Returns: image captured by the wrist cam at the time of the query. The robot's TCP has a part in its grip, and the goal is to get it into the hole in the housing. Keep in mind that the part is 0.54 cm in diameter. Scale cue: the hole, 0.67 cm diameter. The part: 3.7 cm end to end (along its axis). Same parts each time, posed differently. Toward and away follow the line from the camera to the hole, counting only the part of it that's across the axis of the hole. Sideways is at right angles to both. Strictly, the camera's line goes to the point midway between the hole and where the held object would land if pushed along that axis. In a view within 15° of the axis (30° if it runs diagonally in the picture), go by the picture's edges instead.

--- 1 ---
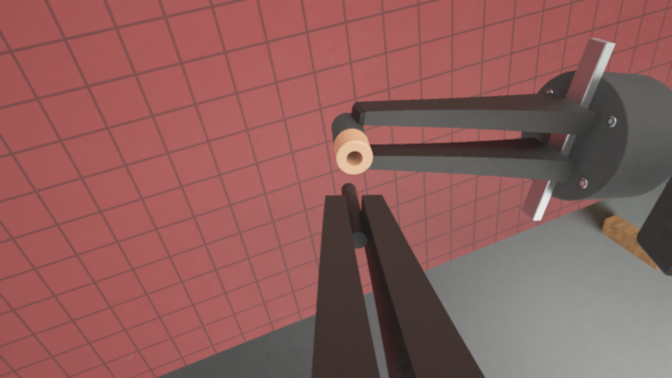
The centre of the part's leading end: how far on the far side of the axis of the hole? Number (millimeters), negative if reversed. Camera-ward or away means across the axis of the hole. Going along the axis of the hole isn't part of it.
+2.1

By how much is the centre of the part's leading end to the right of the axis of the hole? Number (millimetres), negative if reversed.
-4.8
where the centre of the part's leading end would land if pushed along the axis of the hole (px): [343, 165]
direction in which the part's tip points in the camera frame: [-0.05, -0.39, 0.92]

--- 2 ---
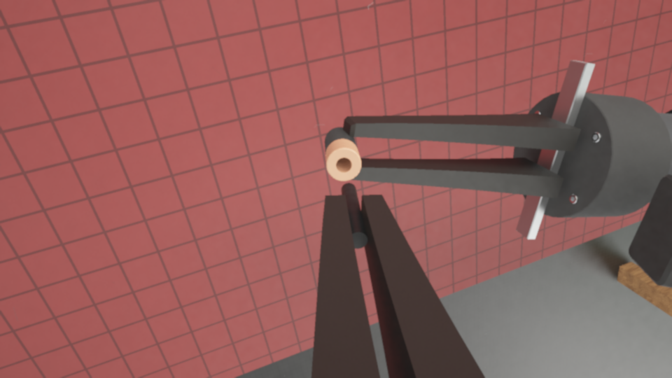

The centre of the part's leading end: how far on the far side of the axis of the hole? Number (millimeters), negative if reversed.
0.0

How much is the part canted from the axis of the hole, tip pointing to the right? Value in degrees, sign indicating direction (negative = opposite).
0

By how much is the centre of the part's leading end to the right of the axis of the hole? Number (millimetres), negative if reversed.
0.0
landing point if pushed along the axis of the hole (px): [343, 165]
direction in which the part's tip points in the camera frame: [-0.05, -0.39, 0.92]

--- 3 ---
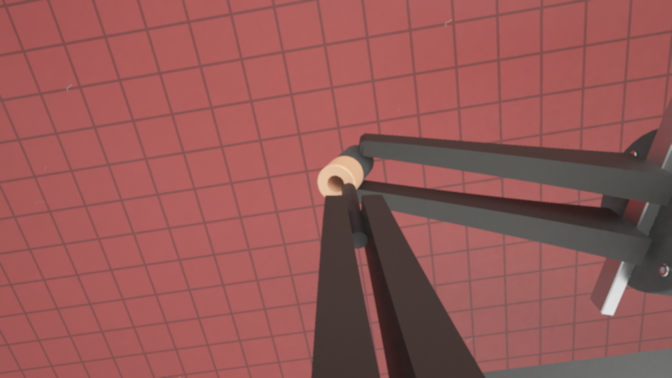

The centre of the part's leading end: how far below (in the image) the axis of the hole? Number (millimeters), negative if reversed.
+0.7

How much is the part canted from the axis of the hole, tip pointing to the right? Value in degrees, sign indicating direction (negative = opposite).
-19

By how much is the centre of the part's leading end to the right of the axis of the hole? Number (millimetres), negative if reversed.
+5.7
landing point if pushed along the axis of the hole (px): [350, 187]
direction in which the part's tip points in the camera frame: [-0.05, -0.39, 0.92]

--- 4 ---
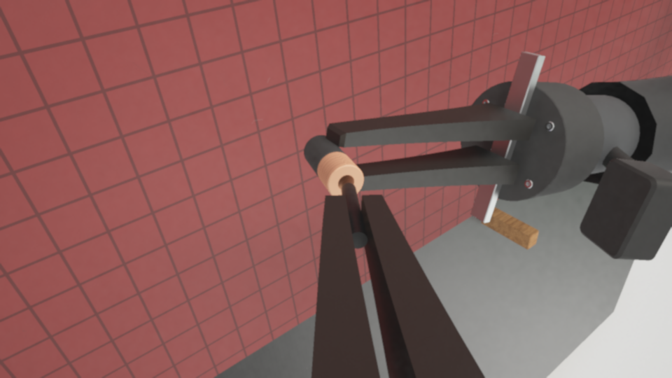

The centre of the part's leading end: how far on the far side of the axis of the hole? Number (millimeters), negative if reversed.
-2.2

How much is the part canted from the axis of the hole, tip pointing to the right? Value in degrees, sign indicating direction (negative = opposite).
+11

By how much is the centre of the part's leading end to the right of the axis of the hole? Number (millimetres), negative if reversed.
-0.9
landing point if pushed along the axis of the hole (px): [341, 180]
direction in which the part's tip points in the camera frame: [-0.05, -0.39, 0.92]

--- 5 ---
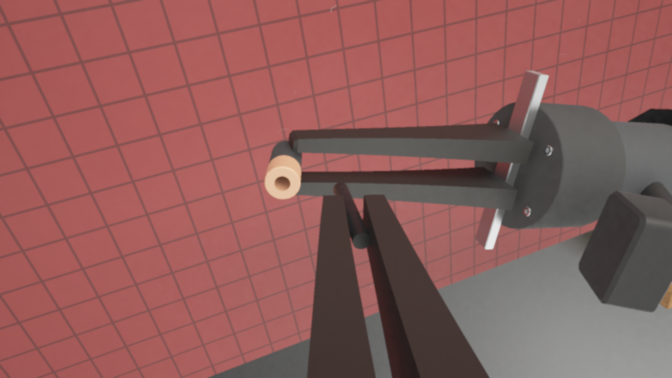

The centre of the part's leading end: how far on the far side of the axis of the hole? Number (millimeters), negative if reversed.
-8.0

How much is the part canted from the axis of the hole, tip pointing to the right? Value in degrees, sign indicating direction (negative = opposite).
-6

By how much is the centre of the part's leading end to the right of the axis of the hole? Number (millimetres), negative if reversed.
+22.4
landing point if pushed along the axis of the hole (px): [337, 166]
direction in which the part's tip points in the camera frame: [-0.16, -0.40, 0.90]

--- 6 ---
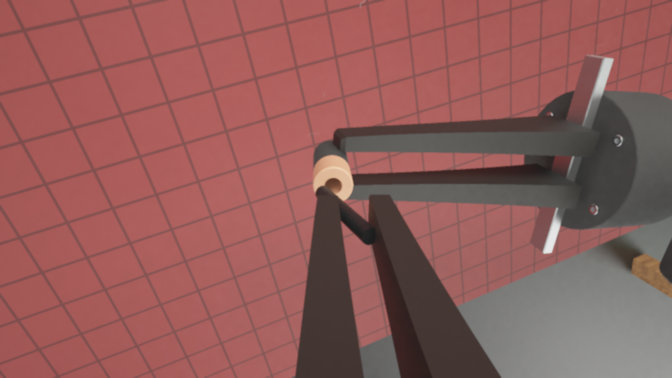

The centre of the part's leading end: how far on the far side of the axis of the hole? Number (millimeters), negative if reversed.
+0.6

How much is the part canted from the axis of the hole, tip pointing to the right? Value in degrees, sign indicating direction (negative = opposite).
-21

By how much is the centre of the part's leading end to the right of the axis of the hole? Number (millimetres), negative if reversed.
-4.2
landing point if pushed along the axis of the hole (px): [322, 188]
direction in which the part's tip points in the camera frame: [-0.40, -0.33, 0.85]
